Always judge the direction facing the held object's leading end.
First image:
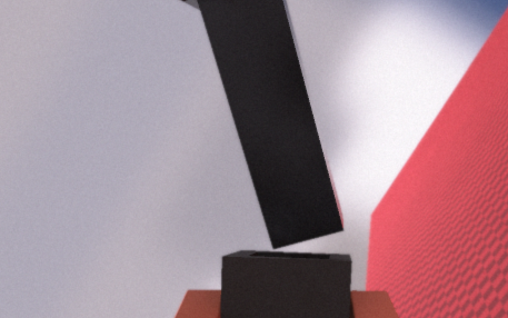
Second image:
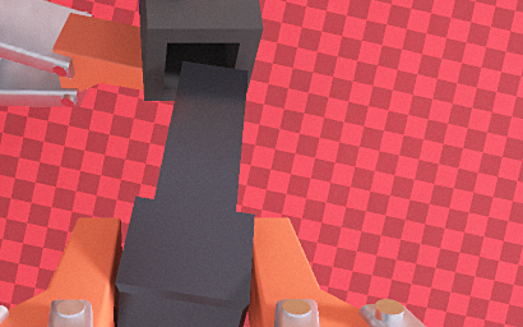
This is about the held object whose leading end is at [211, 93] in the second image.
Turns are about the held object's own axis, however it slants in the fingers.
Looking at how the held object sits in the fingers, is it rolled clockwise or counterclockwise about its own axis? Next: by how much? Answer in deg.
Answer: counterclockwise, 6°
